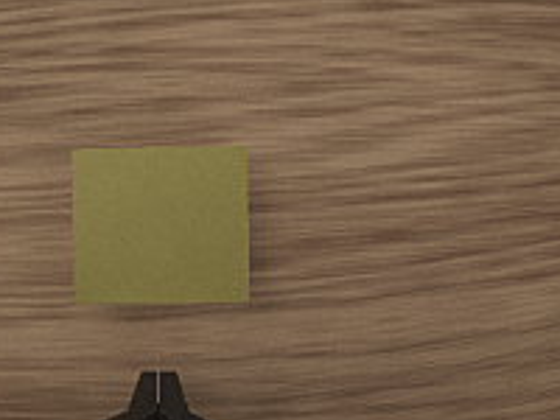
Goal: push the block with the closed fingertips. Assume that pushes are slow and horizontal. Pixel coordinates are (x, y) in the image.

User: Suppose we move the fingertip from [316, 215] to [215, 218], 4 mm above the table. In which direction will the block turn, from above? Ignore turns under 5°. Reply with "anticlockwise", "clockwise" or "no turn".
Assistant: no turn
